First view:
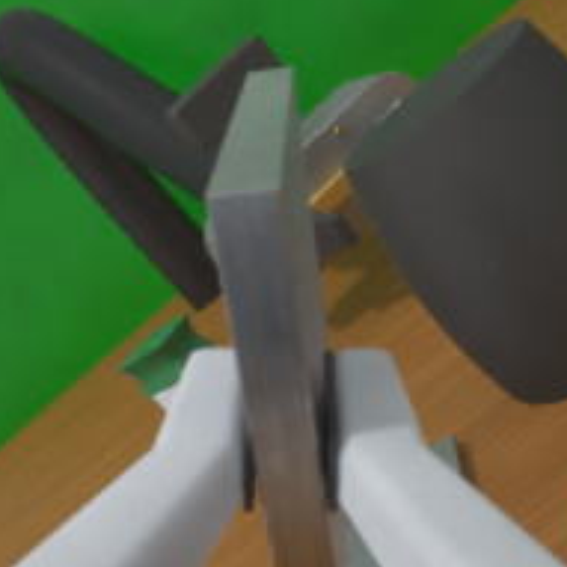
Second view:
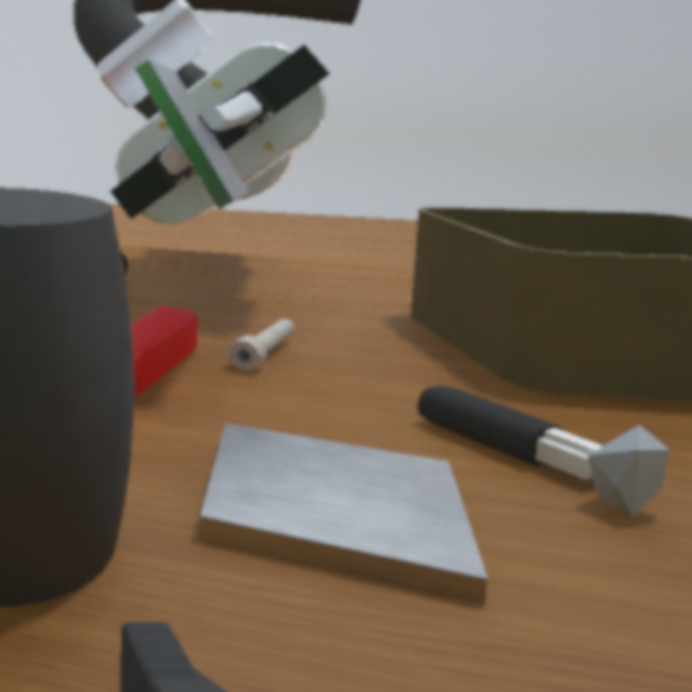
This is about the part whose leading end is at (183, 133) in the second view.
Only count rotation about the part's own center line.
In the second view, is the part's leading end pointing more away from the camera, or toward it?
toward
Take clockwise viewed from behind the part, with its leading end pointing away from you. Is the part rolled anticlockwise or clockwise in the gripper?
anticlockwise
